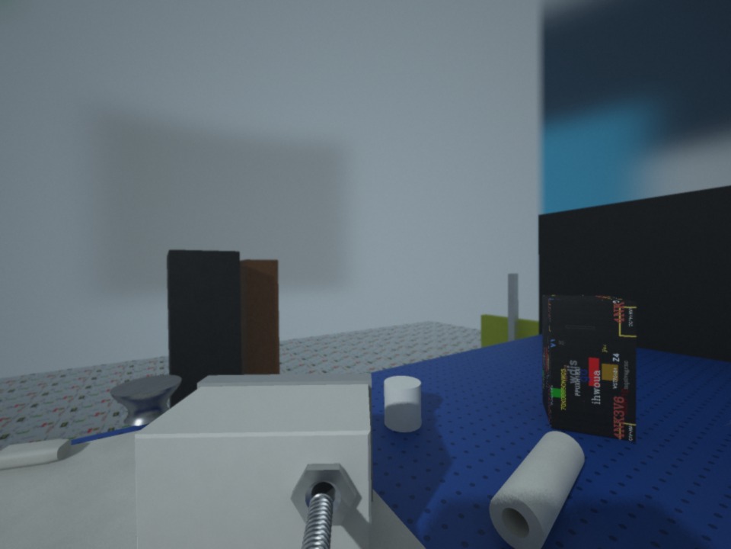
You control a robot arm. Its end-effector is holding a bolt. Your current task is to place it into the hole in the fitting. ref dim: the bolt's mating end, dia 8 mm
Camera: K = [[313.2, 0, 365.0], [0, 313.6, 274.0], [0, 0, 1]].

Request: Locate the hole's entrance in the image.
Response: (323,498)
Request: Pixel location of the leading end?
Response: (321,504)
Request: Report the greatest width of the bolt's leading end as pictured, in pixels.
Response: 24
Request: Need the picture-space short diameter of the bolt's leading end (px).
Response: 22
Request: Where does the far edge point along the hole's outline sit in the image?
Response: (320,510)
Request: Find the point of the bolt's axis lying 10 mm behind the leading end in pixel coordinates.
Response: (318,531)
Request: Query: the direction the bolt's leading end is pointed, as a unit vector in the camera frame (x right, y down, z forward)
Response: [-0.04, -0.05, 1.00]
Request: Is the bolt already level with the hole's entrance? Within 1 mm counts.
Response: no
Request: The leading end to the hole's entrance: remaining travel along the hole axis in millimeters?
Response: 4.5 mm
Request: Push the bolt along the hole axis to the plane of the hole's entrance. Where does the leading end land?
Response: (323,494)
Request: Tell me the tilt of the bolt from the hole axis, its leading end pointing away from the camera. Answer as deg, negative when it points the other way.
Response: -2
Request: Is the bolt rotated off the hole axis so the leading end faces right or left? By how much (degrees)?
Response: 2° left
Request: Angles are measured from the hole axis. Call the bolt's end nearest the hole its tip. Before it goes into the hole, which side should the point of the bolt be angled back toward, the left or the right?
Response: It should be angled back toward the right.
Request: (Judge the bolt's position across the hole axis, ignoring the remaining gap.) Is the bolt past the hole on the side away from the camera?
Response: No
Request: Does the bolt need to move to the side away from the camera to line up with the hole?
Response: Yes
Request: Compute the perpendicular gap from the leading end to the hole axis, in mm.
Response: 1.3
